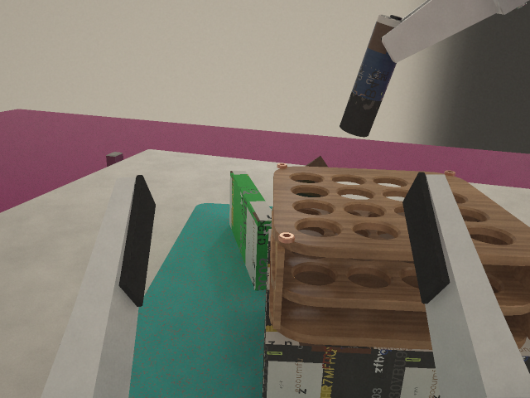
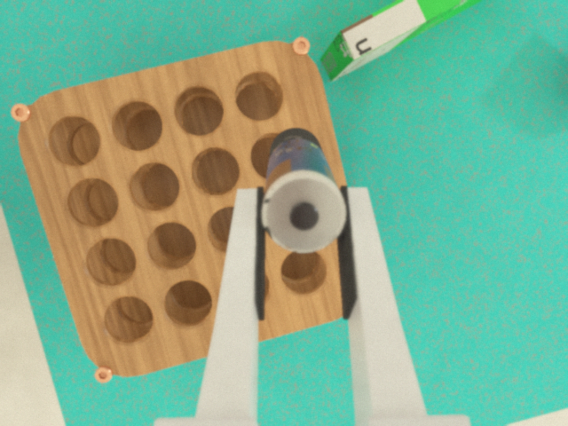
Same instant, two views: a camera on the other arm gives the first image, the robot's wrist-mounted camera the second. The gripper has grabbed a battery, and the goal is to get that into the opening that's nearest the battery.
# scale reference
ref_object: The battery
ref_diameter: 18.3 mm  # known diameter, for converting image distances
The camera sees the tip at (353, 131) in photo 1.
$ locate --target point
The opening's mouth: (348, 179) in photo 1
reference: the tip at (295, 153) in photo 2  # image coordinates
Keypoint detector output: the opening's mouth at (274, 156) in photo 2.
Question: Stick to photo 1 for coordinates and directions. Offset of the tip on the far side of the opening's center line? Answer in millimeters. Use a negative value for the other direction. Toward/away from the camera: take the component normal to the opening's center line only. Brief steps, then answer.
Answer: Tip at (353, 131), opening at (348, 179)
Gap along the axis ≈ 29.1 mm
Pushed straight in, it lands at (348, 177)
Its miss has a component of 2.3 px farther from the camera
Scale that way ≈ 0.45 px/mm
Offset = 2.3 / 0.45 = 5.1 mm
Answer: +5.1
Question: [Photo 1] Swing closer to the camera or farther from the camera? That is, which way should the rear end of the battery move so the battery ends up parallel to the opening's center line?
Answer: Farther
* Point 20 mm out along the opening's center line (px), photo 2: (278, 154)
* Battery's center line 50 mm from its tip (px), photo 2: (301, 195)
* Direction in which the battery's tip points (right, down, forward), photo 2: [0.00, -0.33, 0.94]
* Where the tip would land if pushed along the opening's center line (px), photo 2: (287, 155)
